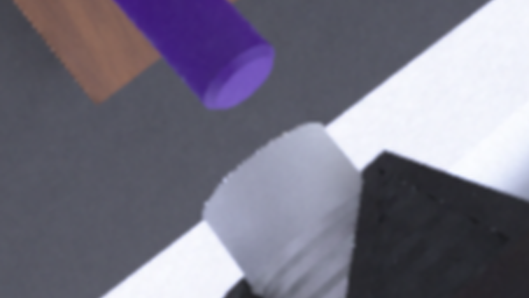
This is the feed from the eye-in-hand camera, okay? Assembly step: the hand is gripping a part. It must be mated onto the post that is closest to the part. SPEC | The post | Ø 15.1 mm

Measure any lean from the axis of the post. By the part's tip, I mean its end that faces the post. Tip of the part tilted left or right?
Right

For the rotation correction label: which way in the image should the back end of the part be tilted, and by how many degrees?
Right, 3°

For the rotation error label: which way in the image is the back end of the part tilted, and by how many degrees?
Left, 3°

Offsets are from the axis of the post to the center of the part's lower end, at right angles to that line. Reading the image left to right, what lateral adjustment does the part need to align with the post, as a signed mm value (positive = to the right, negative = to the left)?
+7.4 mm

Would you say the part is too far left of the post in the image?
Yes

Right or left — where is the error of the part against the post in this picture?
Left
